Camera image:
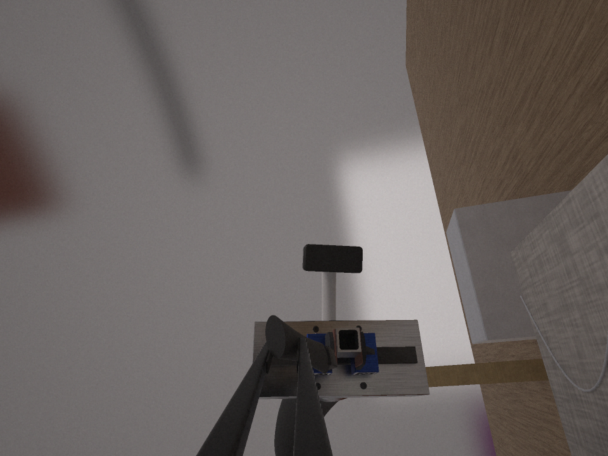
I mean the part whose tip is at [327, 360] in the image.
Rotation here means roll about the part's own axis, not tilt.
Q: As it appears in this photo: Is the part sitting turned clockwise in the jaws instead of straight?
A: no

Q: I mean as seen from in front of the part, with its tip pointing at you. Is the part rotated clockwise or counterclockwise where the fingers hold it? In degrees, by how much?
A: 11° clockwise

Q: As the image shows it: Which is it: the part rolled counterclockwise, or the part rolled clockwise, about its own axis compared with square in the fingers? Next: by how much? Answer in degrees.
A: 11° counterclockwise
